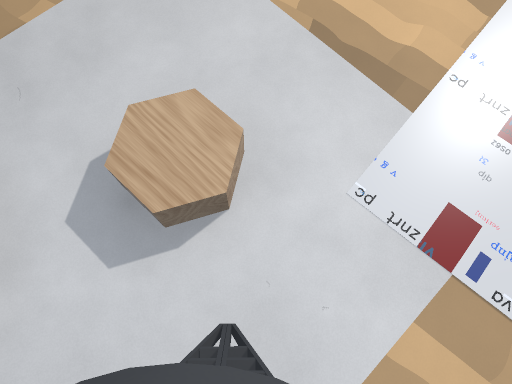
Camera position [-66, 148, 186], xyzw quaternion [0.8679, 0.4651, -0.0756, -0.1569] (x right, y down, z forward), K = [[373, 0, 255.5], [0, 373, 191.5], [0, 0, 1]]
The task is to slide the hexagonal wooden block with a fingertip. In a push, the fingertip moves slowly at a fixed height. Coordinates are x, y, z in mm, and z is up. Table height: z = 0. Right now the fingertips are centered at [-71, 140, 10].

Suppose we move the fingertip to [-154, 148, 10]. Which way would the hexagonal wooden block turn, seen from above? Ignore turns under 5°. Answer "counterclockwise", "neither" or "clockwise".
clockwise

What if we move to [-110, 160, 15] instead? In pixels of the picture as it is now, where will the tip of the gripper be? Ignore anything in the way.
[220, 230]

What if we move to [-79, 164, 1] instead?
[263, 284]

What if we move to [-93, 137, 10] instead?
[197, 290]
